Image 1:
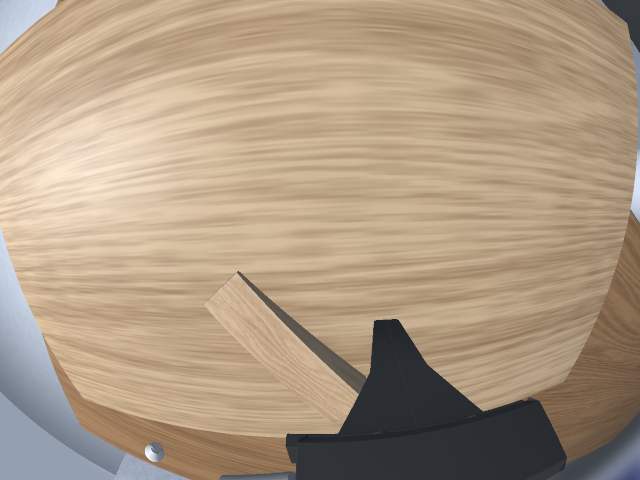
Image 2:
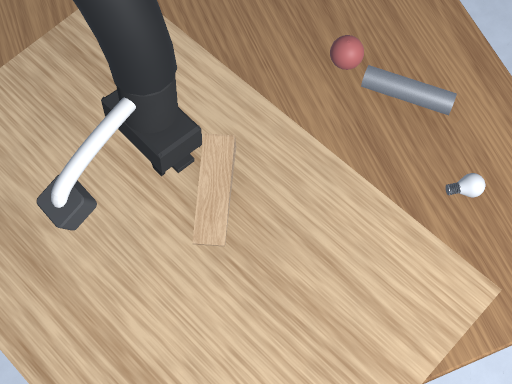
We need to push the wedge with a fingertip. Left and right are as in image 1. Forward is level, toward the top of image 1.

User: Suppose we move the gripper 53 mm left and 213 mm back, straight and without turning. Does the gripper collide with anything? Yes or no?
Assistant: Yes

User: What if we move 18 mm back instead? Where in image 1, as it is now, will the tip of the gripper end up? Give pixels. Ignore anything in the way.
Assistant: (381, 345)

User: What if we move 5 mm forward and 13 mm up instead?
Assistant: (391, 330)

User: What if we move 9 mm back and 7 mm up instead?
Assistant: (386, 342)
